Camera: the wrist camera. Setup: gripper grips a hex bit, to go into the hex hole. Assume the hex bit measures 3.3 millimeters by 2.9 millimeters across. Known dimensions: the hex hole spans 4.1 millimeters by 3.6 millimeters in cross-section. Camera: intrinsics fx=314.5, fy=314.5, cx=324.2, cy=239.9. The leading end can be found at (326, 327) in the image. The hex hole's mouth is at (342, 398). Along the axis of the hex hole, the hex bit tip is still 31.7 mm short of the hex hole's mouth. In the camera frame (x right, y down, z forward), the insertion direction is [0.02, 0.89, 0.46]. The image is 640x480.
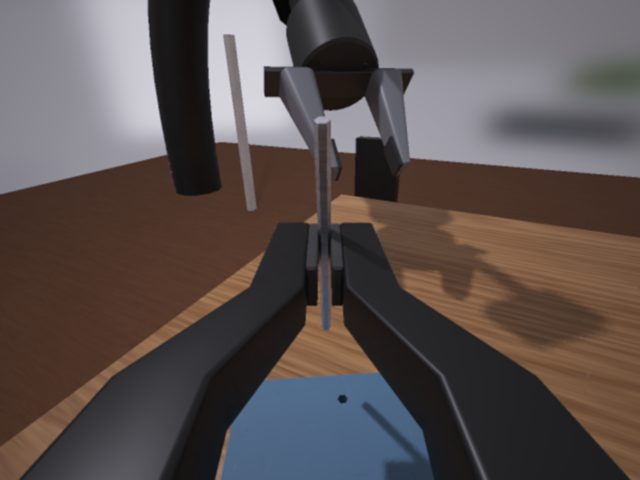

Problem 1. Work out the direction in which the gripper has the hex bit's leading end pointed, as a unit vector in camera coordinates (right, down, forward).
[0.01, 0.71, 0.70]
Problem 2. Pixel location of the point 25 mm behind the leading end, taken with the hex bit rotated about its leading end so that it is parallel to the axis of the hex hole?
(324, 267)
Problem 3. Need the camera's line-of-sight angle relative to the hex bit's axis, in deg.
30
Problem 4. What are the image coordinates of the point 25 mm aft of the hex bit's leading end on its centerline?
(325, 283)
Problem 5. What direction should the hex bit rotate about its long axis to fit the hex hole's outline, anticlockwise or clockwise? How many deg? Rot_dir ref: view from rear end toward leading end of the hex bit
Hard to tell from this view: somewhere between 3° clockwise and 27° anticlockwise. A closer look or another angle would help.
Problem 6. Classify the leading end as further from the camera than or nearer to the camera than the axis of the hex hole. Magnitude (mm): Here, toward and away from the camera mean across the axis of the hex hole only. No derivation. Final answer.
5.0 mm further
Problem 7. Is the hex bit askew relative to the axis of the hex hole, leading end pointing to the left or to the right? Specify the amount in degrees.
1° left
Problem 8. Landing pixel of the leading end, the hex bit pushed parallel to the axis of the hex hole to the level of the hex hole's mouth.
(327, 387)
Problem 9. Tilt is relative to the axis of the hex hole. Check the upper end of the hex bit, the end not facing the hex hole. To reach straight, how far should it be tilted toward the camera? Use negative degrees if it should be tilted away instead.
-17°
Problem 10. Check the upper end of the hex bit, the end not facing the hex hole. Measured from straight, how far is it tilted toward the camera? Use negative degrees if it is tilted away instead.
17°
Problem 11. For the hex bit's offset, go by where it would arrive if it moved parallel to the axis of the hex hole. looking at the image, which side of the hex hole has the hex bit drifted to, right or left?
left
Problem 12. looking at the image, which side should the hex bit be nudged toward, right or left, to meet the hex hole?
right
